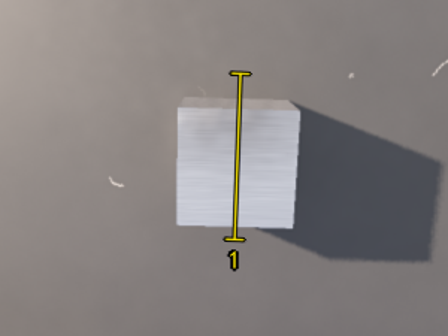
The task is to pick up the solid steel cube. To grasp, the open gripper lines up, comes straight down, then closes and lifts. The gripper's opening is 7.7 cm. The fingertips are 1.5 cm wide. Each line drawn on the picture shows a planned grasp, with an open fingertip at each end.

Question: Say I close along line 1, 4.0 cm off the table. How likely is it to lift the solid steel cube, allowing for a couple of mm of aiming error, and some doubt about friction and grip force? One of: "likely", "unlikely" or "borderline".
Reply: likely
